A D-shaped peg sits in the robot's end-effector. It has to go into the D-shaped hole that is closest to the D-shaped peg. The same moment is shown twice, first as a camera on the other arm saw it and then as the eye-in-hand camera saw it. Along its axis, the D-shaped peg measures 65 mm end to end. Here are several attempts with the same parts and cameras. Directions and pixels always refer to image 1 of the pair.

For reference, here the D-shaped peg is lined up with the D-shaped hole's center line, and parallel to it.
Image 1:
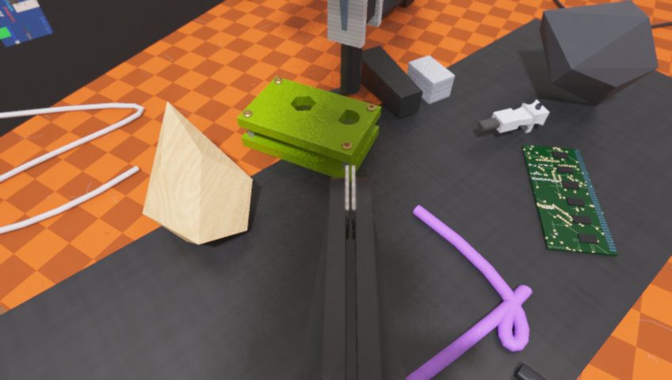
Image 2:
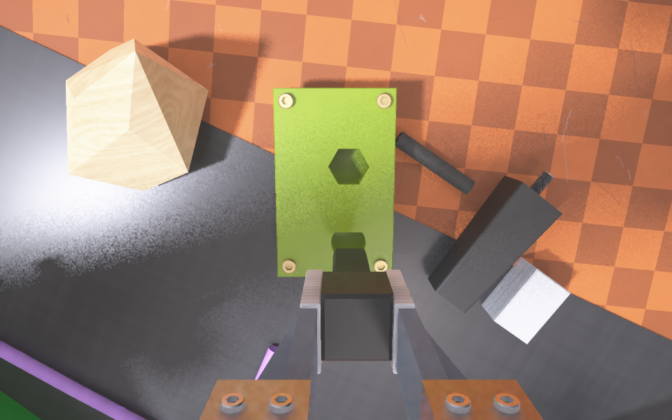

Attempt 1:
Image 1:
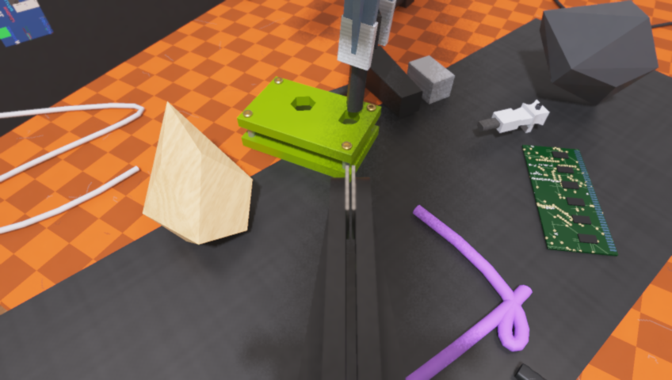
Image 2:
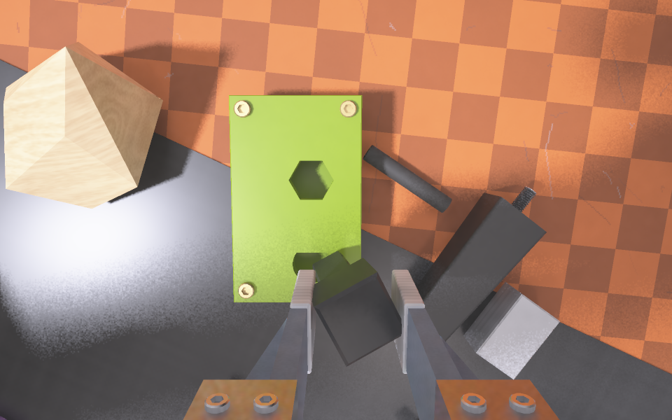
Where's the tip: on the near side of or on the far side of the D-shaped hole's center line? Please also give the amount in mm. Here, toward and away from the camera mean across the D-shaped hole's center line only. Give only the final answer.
Far side, 7 mm
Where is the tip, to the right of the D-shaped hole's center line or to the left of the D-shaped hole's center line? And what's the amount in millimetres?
Right, 3 mm

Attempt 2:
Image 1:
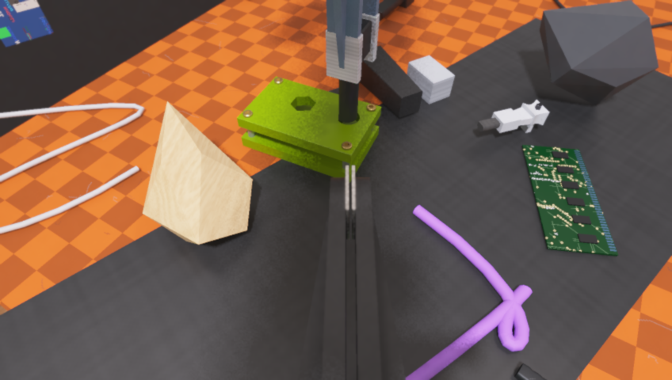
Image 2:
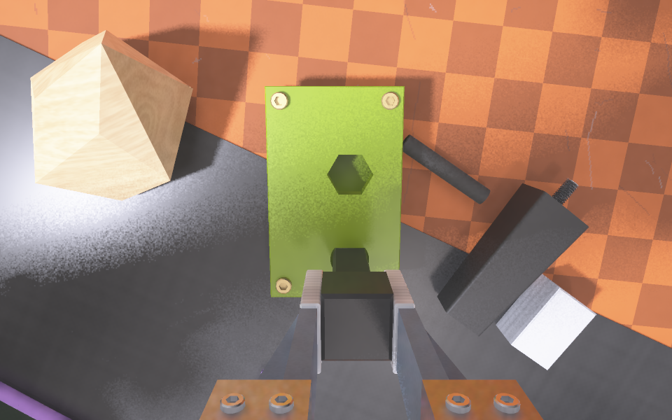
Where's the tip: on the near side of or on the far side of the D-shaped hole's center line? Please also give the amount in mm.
0 mm
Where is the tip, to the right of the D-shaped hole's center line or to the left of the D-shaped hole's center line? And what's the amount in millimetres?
Left, 1 mm

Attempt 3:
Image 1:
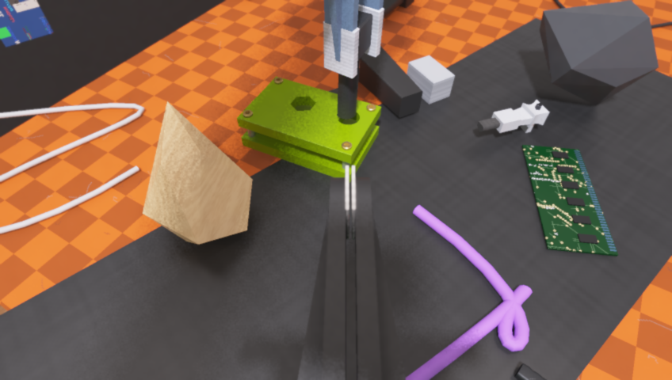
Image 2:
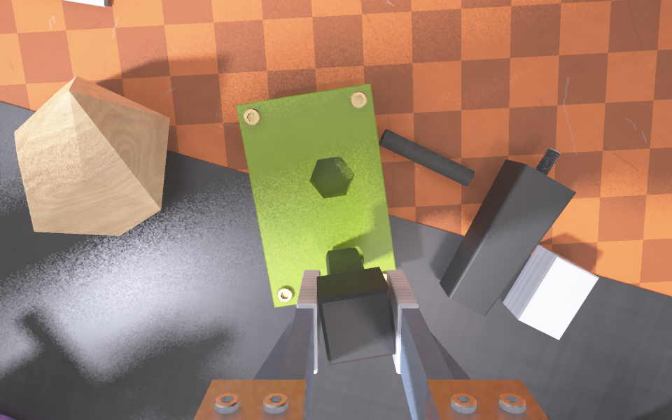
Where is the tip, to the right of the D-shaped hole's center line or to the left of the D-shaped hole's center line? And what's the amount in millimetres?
Left, 2 mm

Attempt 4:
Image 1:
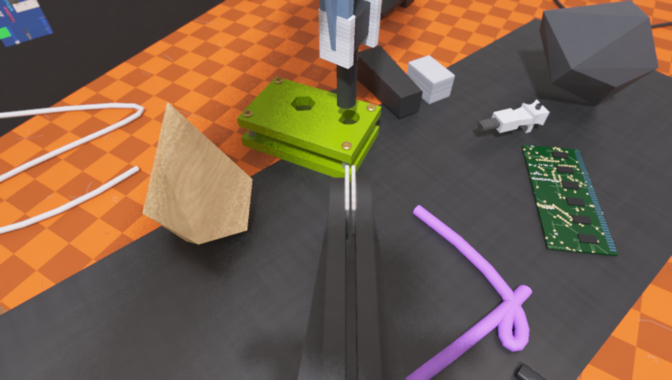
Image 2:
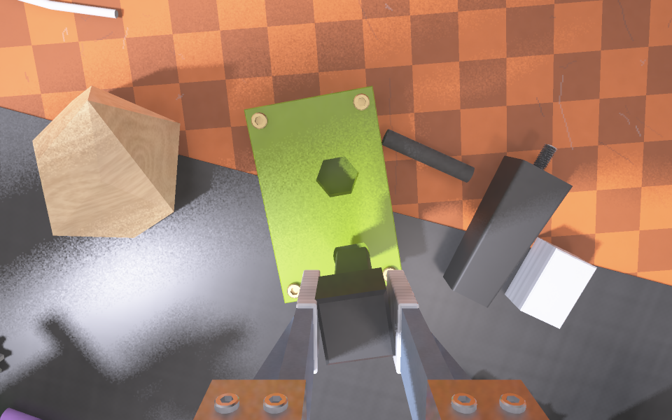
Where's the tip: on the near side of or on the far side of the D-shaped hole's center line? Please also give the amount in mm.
Far side, 1 mm
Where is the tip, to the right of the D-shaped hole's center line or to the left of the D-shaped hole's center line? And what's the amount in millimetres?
Left, 2 mm

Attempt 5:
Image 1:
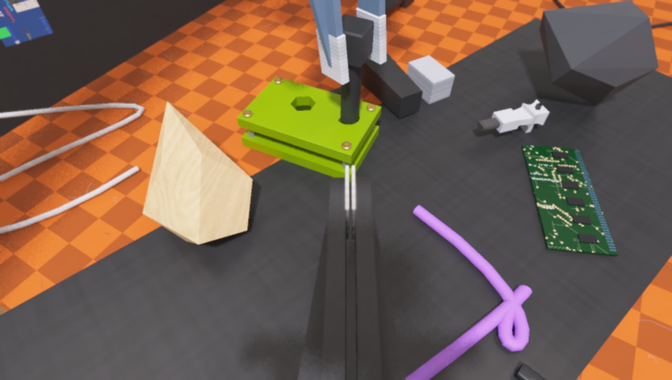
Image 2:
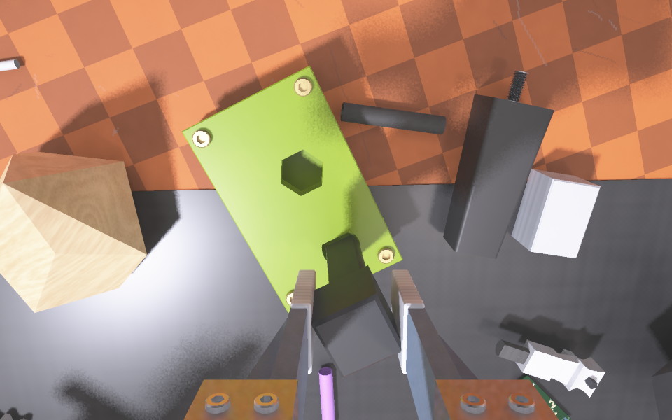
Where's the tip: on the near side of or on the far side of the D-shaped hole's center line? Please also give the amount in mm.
0 mm
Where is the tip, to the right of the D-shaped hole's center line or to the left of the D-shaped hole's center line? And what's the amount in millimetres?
0 mm
